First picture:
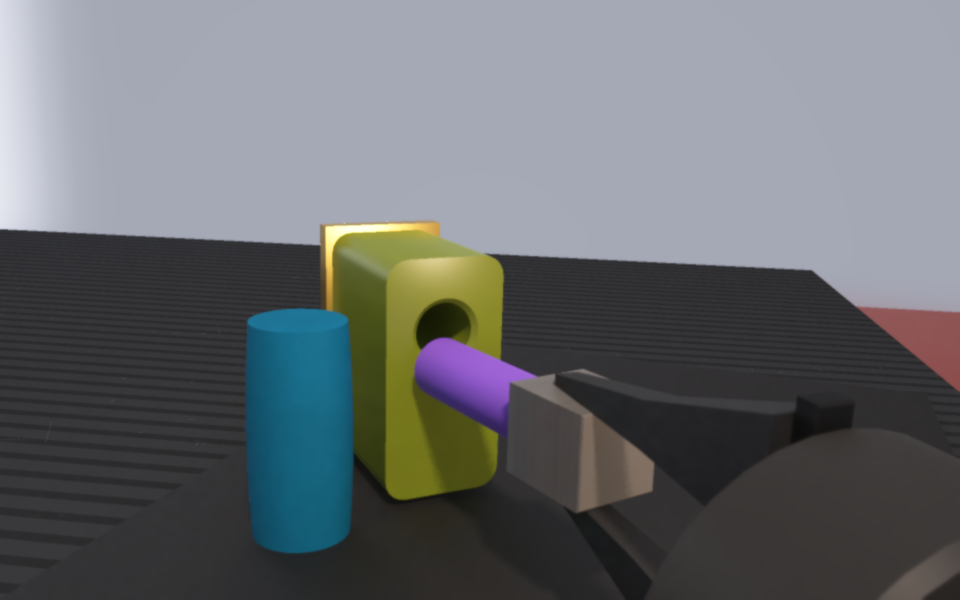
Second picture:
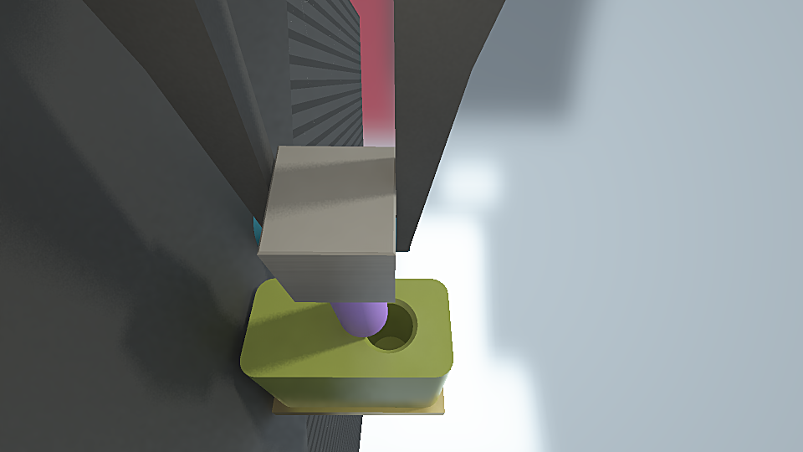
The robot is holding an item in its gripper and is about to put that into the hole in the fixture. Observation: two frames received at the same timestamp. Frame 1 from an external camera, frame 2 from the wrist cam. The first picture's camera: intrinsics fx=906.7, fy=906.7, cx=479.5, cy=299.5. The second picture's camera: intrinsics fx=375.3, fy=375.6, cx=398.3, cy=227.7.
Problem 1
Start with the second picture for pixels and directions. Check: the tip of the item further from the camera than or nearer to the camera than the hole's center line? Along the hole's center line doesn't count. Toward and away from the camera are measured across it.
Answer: further
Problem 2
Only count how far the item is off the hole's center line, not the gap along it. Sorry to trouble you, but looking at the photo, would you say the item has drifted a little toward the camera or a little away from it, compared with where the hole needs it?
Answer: away
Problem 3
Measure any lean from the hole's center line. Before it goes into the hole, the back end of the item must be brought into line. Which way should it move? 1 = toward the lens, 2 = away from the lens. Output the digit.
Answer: 2
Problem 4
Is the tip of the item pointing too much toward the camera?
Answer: No
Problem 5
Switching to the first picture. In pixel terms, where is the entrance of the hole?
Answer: (445, 333)
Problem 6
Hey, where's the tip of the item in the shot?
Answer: (437, 365)
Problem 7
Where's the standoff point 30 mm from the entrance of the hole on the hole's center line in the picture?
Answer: (481, 354)
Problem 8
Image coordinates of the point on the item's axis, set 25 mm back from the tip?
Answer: (475, 384)
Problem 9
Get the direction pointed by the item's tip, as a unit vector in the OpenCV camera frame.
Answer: [-0.55, -0.19, 0.82]
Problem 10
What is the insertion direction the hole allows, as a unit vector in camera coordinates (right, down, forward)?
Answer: [-0.43, -0.21, 0.88]
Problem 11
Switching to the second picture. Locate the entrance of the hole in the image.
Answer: (388, 324)
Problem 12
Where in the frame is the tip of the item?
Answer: (363, 313)
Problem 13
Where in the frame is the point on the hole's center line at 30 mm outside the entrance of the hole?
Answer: (387, 295)
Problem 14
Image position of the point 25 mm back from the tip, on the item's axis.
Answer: (359, 296)
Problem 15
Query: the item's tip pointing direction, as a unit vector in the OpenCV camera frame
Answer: [-0.01, 0.46, 0.89]
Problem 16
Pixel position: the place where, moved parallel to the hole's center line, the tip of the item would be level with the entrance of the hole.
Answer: (364, 315)
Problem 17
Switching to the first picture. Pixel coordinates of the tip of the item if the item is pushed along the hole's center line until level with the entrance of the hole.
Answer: (435, 363)
